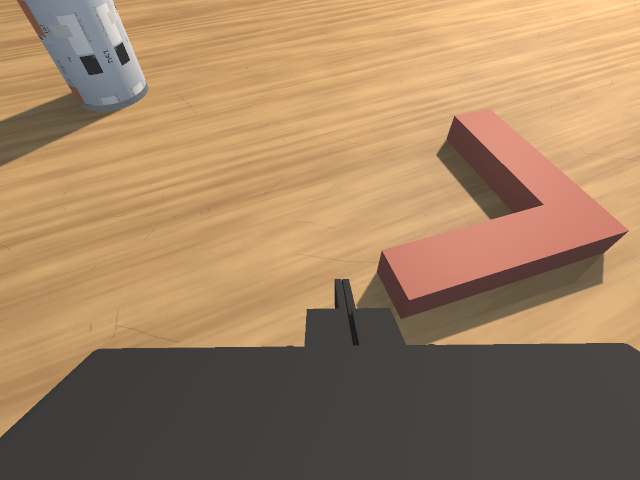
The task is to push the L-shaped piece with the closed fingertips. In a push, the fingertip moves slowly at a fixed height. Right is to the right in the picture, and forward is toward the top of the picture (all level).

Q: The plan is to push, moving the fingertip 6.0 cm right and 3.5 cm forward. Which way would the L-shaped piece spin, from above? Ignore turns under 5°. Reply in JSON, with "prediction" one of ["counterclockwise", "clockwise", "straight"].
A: {"prediction": "straight"}

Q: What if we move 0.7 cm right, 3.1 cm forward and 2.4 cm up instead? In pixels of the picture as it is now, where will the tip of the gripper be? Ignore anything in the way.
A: (358, 201)

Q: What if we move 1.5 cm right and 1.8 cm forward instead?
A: (371, 257)

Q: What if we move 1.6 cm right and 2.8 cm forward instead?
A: (371, 240)

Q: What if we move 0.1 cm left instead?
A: (338, 291)
